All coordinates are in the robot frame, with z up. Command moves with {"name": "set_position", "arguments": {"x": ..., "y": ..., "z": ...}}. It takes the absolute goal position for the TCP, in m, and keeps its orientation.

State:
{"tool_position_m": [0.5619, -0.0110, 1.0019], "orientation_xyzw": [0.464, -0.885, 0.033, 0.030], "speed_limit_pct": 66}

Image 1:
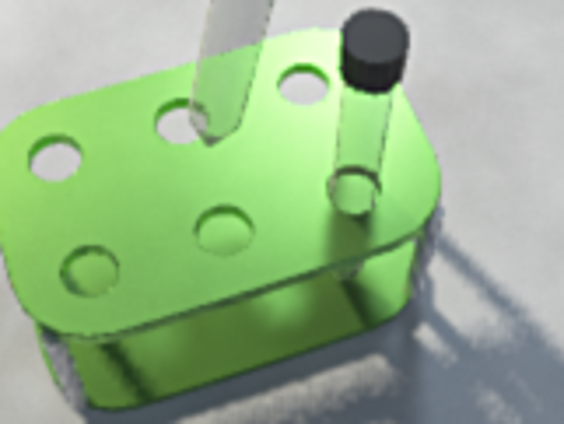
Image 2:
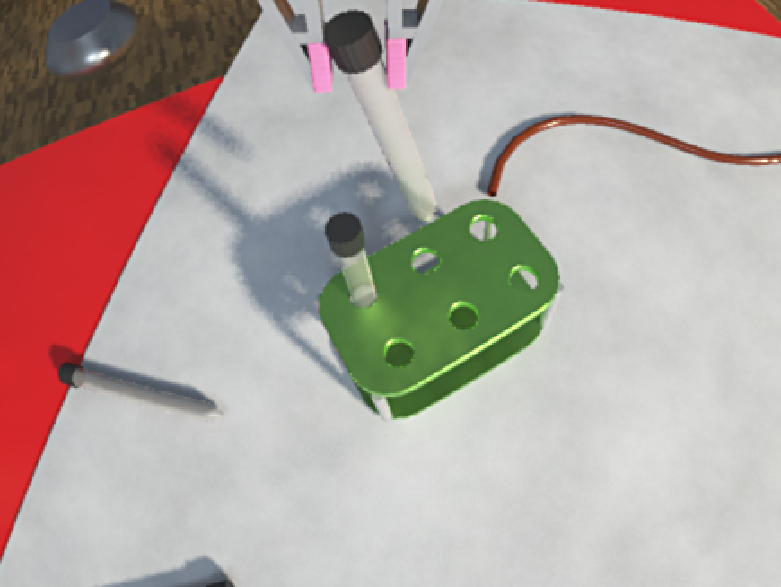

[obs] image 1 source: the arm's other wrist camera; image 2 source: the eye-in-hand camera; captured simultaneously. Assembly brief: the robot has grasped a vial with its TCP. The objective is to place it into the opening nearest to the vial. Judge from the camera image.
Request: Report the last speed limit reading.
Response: 66%

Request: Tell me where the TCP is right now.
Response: [0.5619, -0.0110, 1.0019]
